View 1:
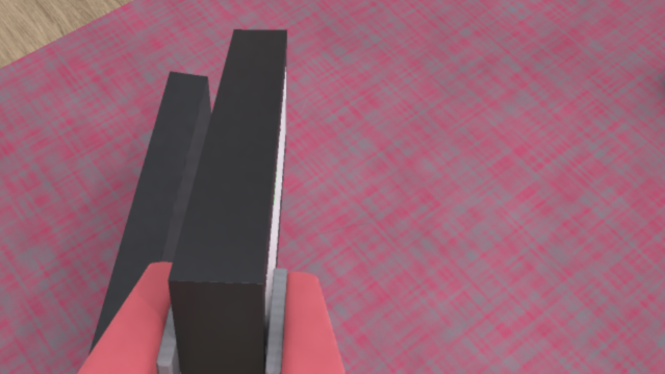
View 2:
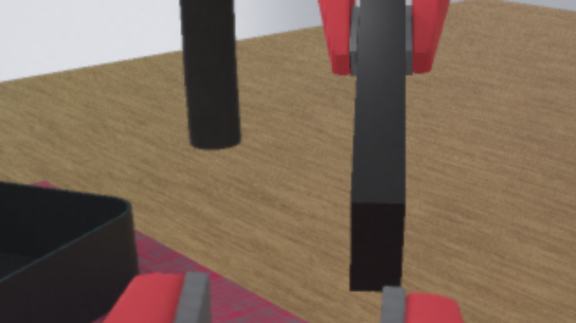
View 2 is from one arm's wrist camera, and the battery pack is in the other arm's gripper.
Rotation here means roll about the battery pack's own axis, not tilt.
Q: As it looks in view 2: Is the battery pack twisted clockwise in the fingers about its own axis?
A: Yes

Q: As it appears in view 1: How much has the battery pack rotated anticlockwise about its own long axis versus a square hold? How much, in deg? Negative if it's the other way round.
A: 3
